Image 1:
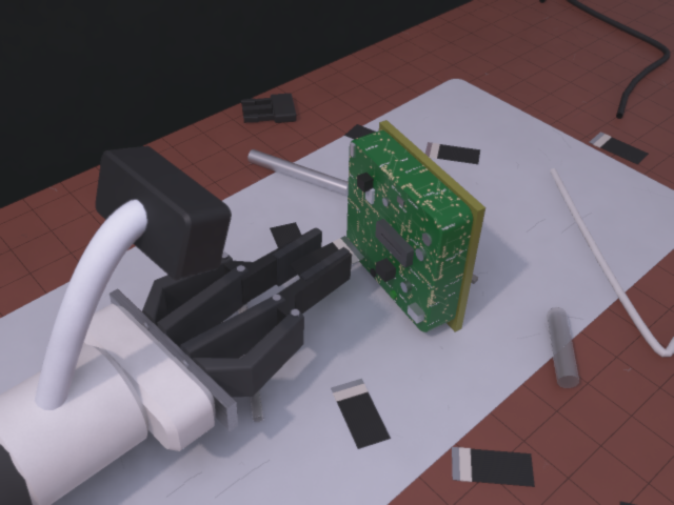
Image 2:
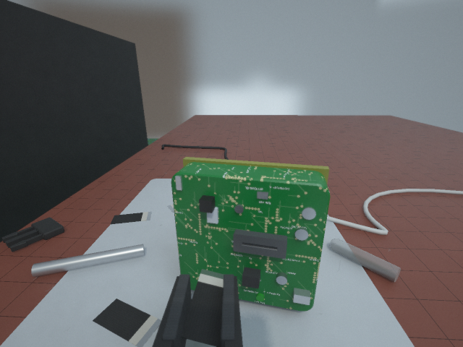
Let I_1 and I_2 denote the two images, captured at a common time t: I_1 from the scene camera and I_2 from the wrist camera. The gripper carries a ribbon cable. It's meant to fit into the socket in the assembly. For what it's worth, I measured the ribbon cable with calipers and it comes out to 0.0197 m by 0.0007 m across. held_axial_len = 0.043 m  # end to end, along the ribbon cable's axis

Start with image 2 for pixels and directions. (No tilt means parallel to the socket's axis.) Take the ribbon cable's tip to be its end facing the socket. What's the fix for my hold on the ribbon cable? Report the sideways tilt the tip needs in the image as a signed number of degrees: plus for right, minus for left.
6°
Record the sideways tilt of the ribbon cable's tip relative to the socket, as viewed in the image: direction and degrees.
Left, 6°
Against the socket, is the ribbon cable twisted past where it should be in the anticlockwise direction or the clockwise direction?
clockwise
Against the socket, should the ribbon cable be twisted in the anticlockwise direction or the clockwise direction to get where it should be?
anticlockwise
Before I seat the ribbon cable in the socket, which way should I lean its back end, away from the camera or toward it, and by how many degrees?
Away from the camera, by 4 degrees.
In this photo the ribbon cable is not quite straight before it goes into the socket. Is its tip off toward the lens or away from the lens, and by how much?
Away from the lens, 4°
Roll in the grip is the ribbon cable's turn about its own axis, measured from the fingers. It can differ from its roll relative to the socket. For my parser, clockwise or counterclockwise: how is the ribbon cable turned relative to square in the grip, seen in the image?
clockwise
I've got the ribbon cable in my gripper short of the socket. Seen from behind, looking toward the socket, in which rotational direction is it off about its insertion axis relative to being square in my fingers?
Clockwise
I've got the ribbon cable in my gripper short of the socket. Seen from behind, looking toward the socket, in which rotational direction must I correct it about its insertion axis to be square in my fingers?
Counter-clockwise
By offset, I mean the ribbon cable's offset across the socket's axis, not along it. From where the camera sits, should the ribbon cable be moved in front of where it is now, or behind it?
in front
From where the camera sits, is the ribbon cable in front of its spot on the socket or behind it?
behind
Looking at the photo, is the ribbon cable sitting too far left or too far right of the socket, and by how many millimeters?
Too far left, 18.9 mm
